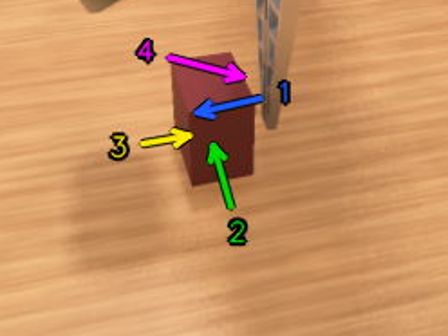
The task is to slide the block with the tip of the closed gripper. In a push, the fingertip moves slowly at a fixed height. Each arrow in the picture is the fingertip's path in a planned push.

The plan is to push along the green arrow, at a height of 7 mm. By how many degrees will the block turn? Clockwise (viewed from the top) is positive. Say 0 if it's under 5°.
0

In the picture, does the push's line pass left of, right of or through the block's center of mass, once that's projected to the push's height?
Through it

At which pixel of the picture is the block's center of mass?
(211, 117)

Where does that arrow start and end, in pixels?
From (231, 206) to (213, 145)
